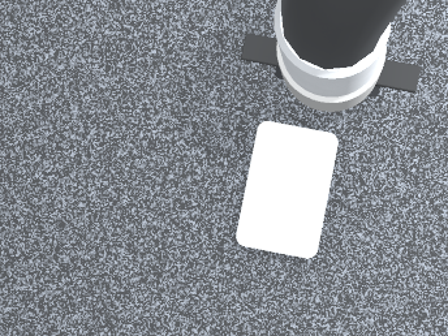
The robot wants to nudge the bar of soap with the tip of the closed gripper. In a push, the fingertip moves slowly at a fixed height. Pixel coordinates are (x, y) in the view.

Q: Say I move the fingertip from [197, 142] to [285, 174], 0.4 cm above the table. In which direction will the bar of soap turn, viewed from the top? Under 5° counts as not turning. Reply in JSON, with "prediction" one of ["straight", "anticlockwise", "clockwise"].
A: {"prediction": "clockwise"}
